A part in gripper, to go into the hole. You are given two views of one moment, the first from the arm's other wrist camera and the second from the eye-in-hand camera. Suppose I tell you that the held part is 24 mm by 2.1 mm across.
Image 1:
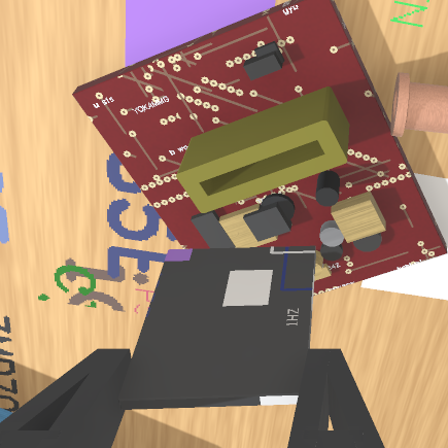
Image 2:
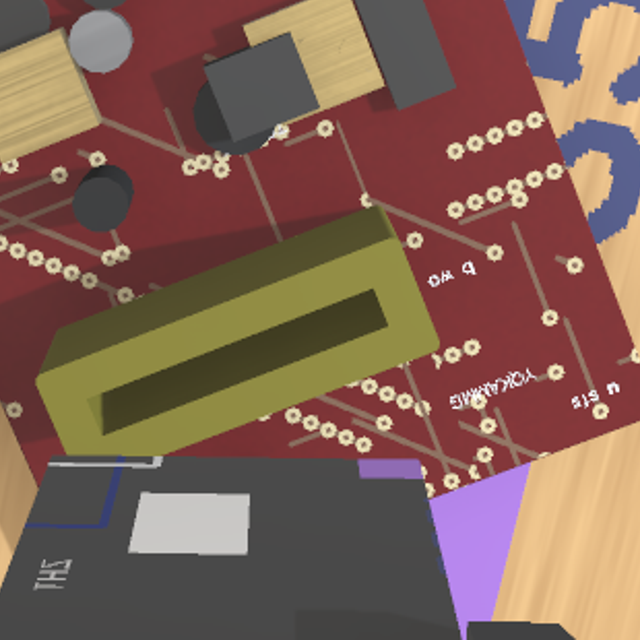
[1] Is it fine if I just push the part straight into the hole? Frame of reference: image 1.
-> Not yet. Turn the part 22° counterclockwise, as seen from its back end. Then push it straight in.
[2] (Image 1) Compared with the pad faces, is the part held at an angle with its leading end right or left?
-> Left
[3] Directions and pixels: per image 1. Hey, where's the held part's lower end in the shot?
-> x=242, y=251
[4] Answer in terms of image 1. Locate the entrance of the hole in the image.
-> x=261, y=168
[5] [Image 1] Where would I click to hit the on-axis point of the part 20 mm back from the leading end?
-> x=225, y=337
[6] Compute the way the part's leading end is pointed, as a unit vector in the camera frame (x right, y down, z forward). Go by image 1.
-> [-0.04, -0.55, 0.83]
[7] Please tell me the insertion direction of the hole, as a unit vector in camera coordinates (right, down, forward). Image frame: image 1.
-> [-0.01, -0.57, 0.82]
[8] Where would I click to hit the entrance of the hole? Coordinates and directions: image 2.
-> x=236, y=362
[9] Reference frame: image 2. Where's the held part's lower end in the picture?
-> x=234, y=471
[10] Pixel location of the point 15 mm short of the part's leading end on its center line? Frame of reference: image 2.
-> x=226, y=575
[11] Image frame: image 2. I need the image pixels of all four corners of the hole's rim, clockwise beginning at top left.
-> x=86, y=399, x=373, y=288, x=388, y=326, x=102, y=436
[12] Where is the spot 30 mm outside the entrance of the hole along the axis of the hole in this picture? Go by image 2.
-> x=236, y=505
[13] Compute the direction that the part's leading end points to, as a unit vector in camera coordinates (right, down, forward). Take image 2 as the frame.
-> [0.05, -0.18, 0.98]
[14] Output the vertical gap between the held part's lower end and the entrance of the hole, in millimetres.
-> 25.0
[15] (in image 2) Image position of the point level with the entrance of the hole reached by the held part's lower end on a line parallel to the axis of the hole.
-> x=235, y=359
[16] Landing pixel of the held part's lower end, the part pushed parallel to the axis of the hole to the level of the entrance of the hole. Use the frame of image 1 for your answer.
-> x=262, y=170
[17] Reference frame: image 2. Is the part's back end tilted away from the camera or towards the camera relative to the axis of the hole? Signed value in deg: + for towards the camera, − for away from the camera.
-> -1
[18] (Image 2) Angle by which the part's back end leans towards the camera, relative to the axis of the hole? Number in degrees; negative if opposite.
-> -1
